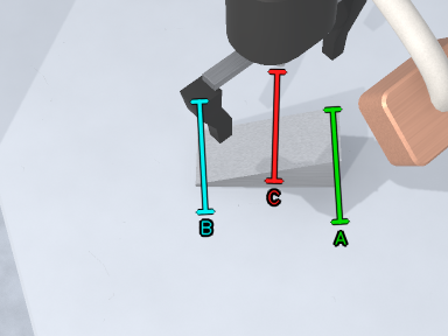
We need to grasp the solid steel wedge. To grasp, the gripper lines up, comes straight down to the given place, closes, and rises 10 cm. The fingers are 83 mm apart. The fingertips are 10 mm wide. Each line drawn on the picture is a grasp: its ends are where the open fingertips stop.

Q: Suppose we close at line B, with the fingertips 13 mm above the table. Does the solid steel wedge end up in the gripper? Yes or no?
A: No
